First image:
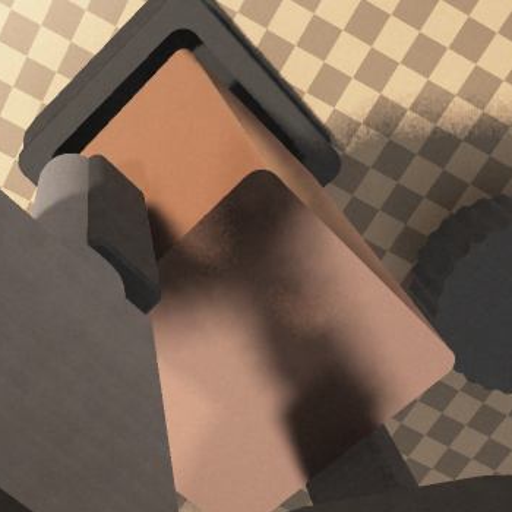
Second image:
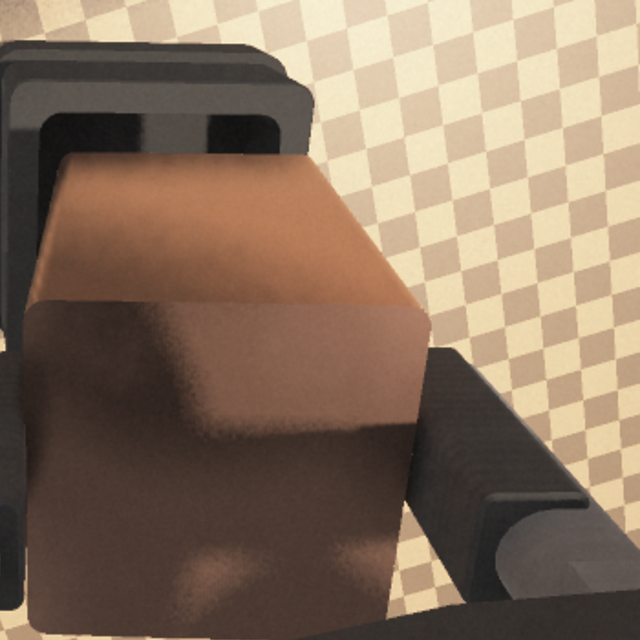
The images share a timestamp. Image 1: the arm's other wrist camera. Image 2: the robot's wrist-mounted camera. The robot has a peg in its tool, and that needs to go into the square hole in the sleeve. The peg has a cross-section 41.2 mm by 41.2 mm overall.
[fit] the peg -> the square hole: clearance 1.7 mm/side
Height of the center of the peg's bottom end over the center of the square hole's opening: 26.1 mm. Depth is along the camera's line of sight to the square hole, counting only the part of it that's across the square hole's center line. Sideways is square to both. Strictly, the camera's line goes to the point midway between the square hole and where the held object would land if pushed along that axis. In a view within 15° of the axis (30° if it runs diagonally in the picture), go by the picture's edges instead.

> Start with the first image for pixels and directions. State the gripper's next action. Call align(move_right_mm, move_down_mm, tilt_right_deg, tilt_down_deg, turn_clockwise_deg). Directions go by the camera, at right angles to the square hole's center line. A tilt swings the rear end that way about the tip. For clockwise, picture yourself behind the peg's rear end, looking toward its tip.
align(0.0, 0.0, -6, -6, 2)

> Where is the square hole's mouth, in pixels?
(178, 163)

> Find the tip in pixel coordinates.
(181, 189)

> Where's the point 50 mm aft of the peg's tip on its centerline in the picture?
(220, 295)

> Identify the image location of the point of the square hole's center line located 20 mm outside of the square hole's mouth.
(180, 183)

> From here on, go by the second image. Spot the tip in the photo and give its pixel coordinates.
(181, 277)

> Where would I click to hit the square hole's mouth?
(154, 234)

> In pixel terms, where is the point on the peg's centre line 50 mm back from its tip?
(200, 396)

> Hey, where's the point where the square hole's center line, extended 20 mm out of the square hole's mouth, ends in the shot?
(174, 266)

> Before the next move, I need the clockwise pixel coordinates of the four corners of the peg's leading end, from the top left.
(58, 152), (317, 154), (293, 392), (58, 387)

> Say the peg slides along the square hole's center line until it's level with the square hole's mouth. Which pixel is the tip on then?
(154, 234)

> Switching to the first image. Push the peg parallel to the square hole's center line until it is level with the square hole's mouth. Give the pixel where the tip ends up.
(178, 163)
